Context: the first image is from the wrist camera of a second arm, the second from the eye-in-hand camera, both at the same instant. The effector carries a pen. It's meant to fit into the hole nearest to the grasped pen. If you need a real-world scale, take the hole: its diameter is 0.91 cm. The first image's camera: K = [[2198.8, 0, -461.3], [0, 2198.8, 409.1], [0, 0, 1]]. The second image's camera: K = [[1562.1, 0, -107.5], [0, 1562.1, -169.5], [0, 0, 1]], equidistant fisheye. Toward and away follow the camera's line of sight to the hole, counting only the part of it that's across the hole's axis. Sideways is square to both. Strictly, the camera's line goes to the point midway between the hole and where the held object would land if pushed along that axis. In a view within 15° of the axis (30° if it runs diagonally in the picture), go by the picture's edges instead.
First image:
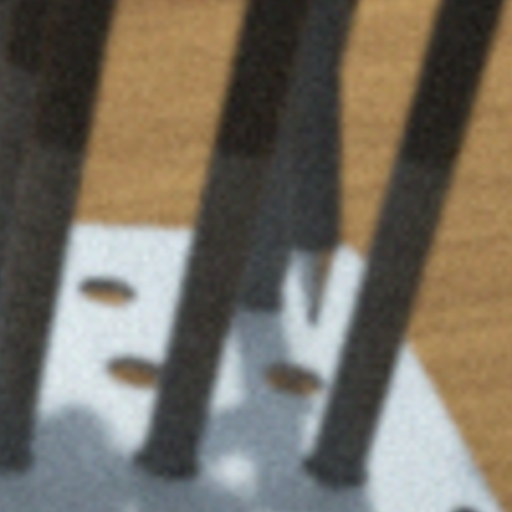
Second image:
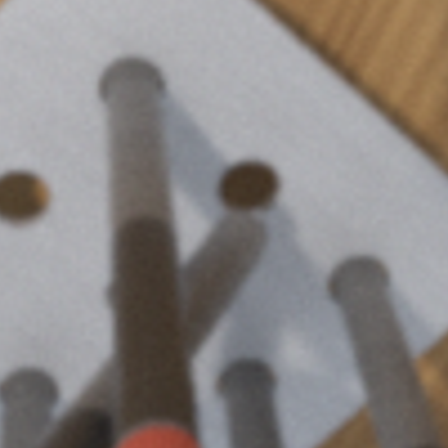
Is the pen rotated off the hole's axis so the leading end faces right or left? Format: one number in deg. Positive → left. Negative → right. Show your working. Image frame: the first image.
Leading end at (313, 327)
30 mm back along its center line: (314, 114)
If it were straight, that would be at (365, 135)
The difference has a component of 55.7 px left
At about 7.78 px/mm, that's 55.7 / 7.78 = 7.2 mm
Its back end leans asin(7.2 / 30) = 14° that way, so its leading end points right
Answer: -14
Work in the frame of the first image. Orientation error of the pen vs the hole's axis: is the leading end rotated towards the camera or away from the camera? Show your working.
If it were straight, the pen would be seen about 61° from end-on
It's seen about 76° from end-on
Its back end leans 76 - 61 = 15° away from the camera, so its leading end points towards the camera
Answer: towards
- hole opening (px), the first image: (293, 378)
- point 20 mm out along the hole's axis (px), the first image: (326, 257)
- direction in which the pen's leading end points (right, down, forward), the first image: [0.09, 0.96, 0.26]
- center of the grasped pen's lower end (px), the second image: (259, 210)
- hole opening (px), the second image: (249, 188)
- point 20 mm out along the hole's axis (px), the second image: (264, 254)
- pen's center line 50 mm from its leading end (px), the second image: (154, 356)
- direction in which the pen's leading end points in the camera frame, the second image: [0.43, -0.08, 0.90]
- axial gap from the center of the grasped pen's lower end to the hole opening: 8.6 mm
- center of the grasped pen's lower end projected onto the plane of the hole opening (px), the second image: (253, 183)
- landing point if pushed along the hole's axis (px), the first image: (299, 378)
